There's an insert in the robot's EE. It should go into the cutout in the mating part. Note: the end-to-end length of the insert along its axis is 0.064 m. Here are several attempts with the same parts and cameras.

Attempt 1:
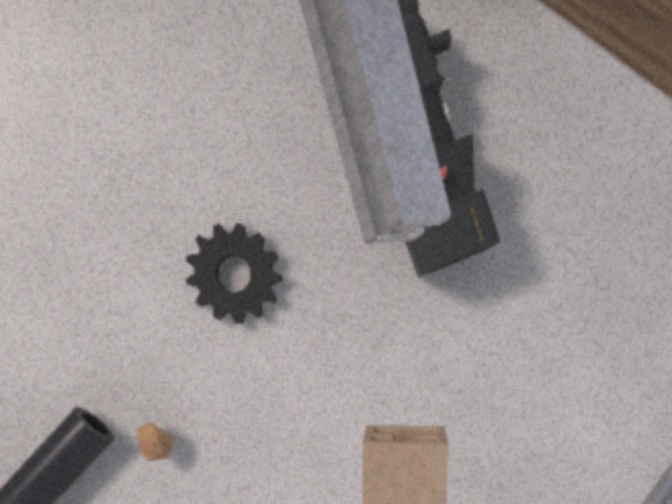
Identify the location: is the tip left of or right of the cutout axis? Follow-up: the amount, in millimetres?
0.0 mm

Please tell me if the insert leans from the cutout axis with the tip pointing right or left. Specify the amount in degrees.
right, 16°

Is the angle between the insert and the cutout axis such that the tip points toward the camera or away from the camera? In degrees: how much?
toward, 12°

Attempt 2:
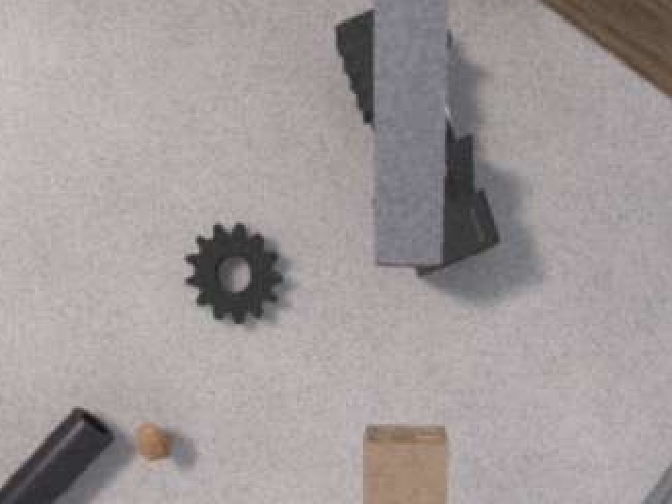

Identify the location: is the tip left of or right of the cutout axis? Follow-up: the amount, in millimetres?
0.0 mm

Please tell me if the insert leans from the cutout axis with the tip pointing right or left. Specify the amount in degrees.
0°

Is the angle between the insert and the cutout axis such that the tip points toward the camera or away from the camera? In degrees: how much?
0°

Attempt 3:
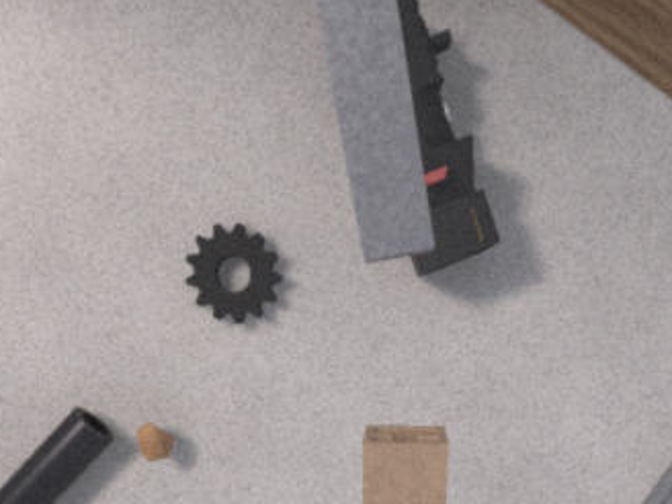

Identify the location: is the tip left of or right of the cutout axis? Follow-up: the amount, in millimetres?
left, 1.1 mm

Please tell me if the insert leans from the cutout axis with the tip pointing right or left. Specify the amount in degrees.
right, 11°

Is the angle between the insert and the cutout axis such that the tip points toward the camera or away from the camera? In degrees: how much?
0°

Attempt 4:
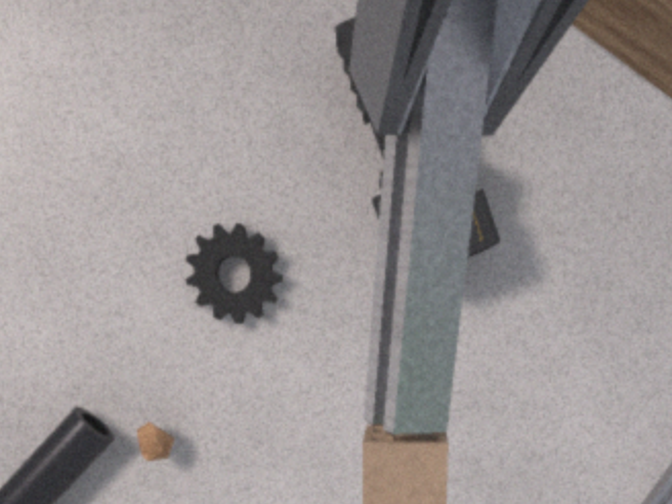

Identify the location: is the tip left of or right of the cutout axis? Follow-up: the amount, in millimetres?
left, 0.2 mm

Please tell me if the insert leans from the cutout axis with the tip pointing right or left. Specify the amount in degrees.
left, 5°

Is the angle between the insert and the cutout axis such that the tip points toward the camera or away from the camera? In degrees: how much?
0°

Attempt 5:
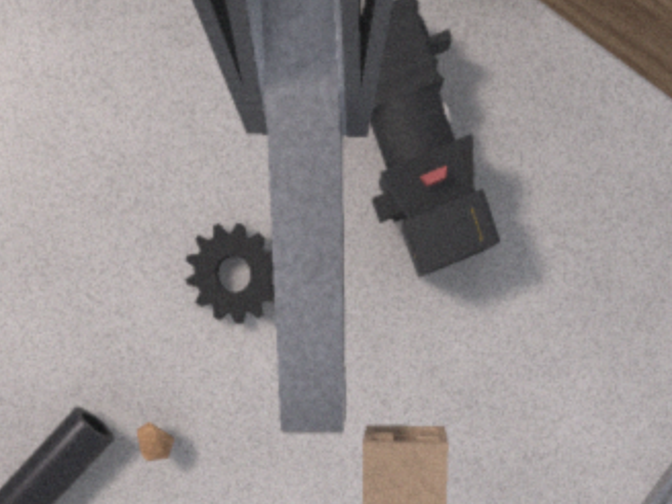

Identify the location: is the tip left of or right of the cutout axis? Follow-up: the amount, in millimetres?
left, 14.3 mm

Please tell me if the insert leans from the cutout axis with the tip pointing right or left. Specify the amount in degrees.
0°

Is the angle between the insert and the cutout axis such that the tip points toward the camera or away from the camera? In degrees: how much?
away, 2°

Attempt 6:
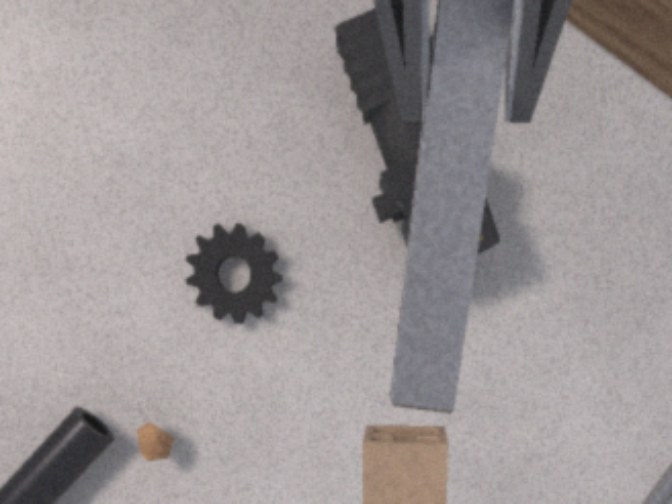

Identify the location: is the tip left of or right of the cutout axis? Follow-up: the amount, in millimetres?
right, 2.2 mm

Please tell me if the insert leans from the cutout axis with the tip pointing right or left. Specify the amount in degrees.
left, 7°

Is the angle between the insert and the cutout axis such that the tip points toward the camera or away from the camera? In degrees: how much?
toward, 4°

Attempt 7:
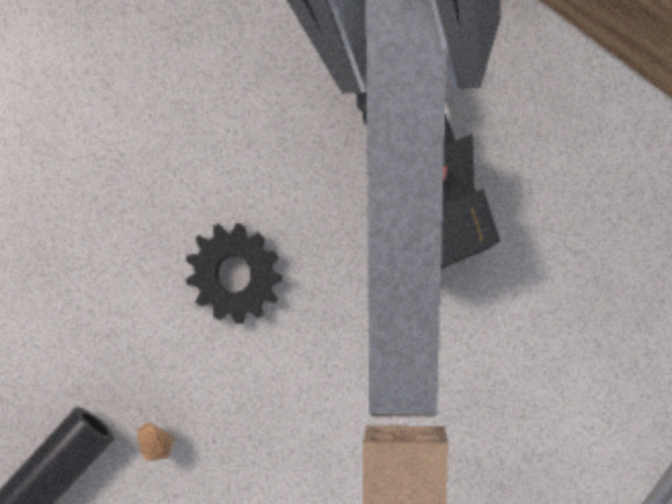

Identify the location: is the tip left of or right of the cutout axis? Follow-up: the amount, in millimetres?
left, 0.5 mm

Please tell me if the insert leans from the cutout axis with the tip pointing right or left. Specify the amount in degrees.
0°

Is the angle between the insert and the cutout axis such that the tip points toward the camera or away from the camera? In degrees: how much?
0°

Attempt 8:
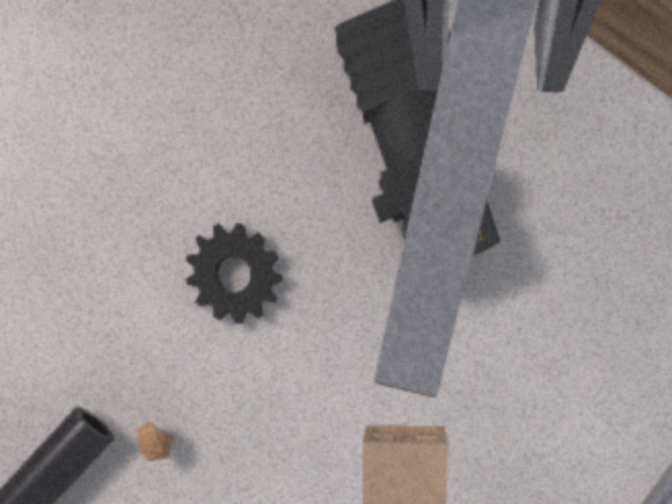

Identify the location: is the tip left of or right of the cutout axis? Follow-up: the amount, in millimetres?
left, 0.2 mm

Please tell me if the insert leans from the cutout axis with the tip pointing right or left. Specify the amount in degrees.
left, 13°

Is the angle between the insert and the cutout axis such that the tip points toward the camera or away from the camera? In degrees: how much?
0°
